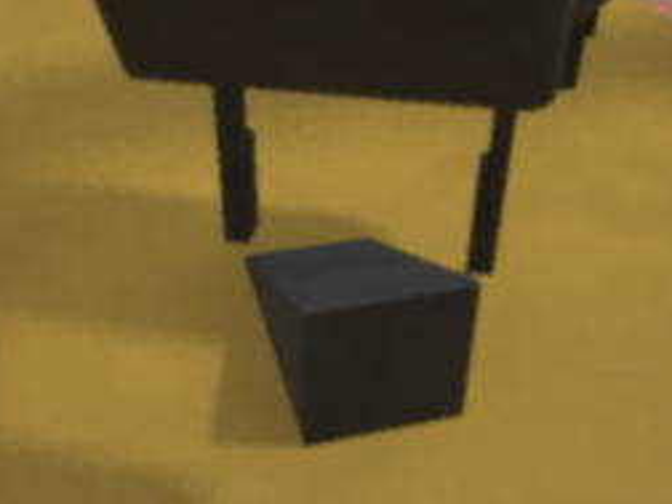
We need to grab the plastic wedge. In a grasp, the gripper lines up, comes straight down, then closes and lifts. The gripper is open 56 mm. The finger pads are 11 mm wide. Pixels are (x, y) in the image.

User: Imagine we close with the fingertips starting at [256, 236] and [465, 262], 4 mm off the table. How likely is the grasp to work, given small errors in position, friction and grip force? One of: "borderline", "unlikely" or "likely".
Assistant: unlikely
